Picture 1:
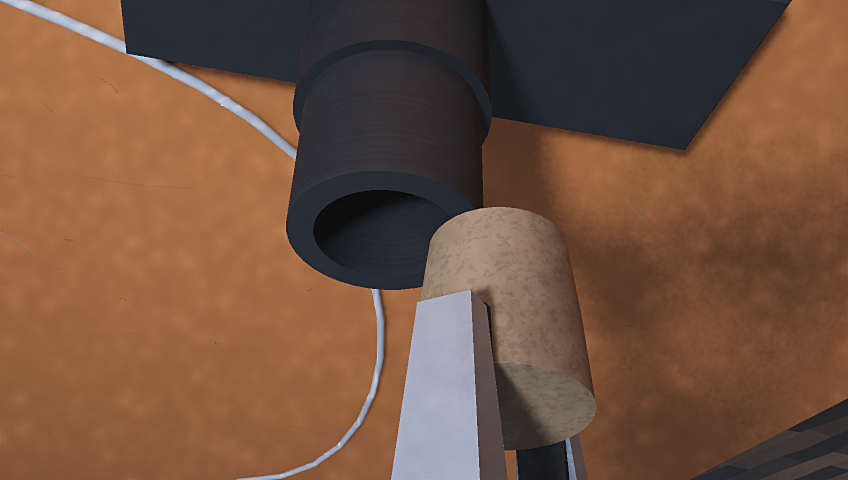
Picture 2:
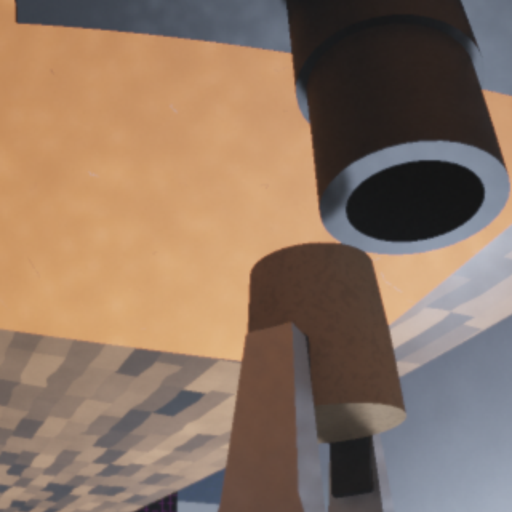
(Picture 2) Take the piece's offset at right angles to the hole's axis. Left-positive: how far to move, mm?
-19 mm

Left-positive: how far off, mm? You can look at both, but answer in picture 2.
19 mm

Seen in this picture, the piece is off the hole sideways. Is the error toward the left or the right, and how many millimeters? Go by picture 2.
Toward the left, 19 mm

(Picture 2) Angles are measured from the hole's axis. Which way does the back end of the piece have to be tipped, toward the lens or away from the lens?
Toward the lens

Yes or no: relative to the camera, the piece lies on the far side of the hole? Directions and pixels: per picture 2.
Yes
